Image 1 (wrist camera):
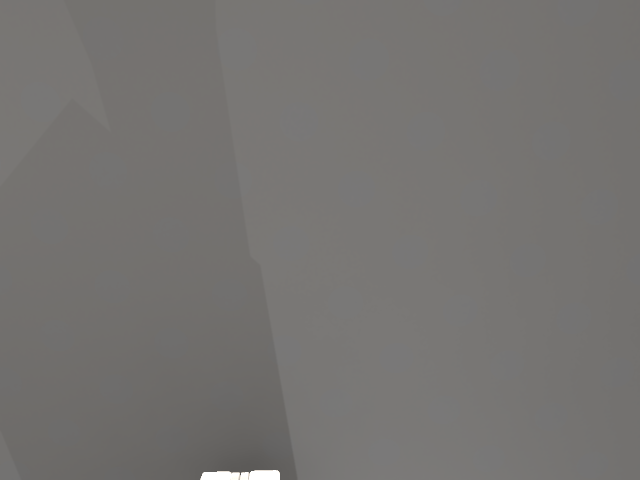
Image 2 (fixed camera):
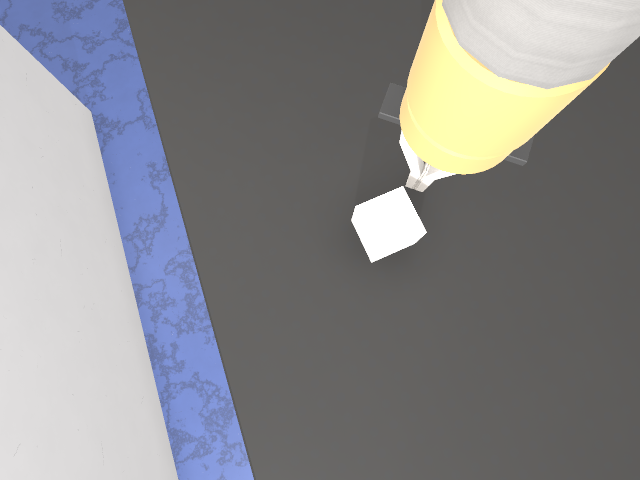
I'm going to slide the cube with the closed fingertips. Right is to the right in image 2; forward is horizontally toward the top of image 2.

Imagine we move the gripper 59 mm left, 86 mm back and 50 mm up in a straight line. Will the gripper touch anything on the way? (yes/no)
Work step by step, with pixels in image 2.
Path of the gripper's tip: (415, 183) to (351, 278)
Height above the table: 6 mm to 56 mm
After 16 mm, a finger hits the cube at (402, 186).
Answer: yes
